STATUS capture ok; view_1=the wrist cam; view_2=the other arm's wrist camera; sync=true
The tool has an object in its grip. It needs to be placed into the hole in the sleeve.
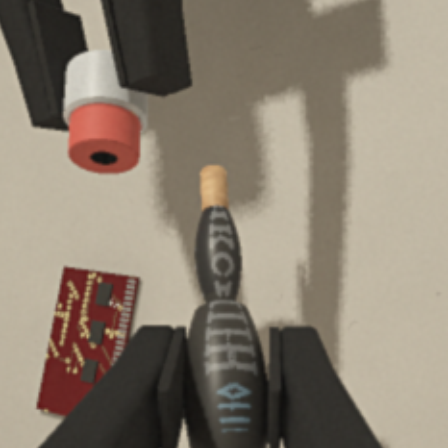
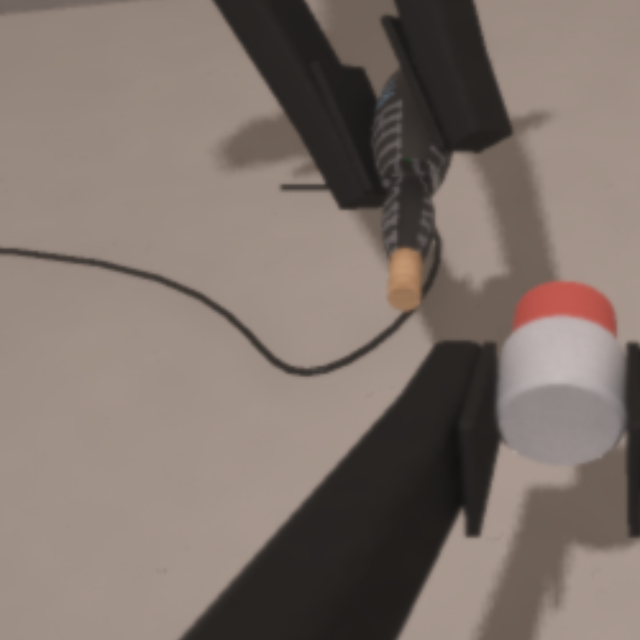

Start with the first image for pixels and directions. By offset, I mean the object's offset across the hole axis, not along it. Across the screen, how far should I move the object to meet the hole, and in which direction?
24.9 mm to the left

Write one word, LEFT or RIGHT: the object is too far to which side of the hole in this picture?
RIGHT
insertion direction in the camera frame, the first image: [-0.03, -0.95, 0.32]
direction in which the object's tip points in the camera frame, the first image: [-0.09, -0.91, 0.40]
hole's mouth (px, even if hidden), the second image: x=565, y=318
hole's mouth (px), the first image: x=104, y=158

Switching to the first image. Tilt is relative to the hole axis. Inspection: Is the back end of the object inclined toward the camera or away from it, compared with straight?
The back end is inclined 6° toward the camera.

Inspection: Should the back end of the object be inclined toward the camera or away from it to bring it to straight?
The back end should be inclined 6° away from the camera.
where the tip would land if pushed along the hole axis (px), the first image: x=213, y=131

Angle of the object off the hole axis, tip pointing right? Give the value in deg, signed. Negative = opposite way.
-2

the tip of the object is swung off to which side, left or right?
left
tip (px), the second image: x=403, y=299

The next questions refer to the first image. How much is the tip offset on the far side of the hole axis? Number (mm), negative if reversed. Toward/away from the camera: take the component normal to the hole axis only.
-15.0
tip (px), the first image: x=213, y=172
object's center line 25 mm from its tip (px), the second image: x=409, y=209
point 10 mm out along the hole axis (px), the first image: x=102, y=195
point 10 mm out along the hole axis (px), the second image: x=567, y=279
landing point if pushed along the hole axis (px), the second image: x=395, y=339

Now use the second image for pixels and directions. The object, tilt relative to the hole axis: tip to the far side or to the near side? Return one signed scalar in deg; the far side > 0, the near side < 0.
2

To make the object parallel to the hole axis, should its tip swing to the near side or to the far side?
near side

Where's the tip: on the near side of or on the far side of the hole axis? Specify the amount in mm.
10.0 mm to the far side

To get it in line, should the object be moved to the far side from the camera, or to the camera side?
To the camera side, 10.0 mm.
